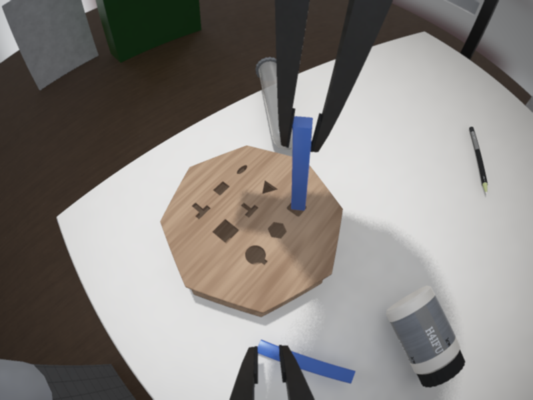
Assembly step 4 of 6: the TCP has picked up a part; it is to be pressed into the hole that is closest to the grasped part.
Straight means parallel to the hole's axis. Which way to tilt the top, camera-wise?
Toward the camera.

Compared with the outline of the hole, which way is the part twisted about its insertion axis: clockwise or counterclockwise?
It's twisted counterclockwise.

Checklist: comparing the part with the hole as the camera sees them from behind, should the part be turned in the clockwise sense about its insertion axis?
Yes

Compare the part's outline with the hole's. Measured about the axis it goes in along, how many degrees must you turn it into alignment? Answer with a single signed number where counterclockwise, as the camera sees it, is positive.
-28.6 degrees

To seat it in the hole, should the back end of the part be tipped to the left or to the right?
right

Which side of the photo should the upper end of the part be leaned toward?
The right.

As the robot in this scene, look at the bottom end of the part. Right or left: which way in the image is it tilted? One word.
right
